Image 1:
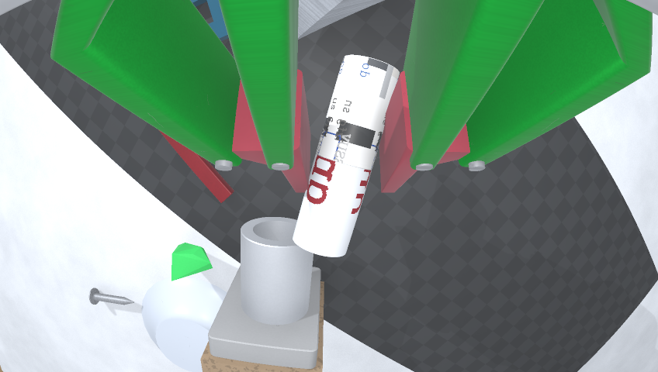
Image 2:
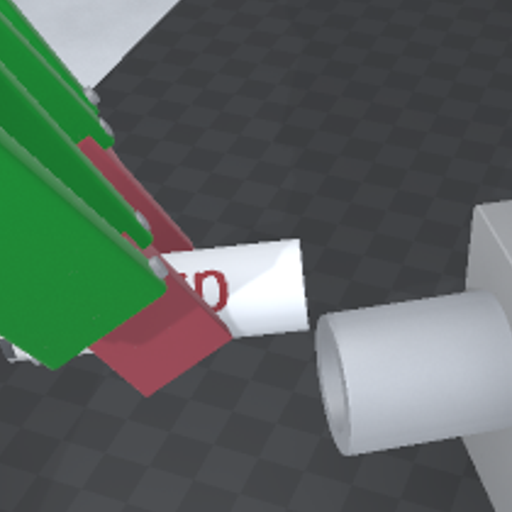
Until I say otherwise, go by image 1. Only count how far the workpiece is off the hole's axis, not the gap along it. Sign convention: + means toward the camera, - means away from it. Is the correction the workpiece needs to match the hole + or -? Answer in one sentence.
The correction is -.
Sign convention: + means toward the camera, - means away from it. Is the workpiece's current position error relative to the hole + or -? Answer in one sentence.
The error is +.
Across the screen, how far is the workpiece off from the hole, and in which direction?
16.9 mm to the right
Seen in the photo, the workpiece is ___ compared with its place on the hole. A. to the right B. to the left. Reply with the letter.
A
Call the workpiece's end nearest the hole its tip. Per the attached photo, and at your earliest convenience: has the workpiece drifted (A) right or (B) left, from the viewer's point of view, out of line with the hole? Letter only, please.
A
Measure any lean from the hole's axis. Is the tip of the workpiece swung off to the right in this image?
No.
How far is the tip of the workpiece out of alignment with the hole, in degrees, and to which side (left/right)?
10 degrees, left
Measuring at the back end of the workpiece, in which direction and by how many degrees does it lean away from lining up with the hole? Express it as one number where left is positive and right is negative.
-10°
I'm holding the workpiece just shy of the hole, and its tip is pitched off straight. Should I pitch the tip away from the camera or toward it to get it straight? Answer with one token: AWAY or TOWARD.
AWAY
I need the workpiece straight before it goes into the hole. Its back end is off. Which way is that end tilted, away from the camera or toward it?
Away from the camera.
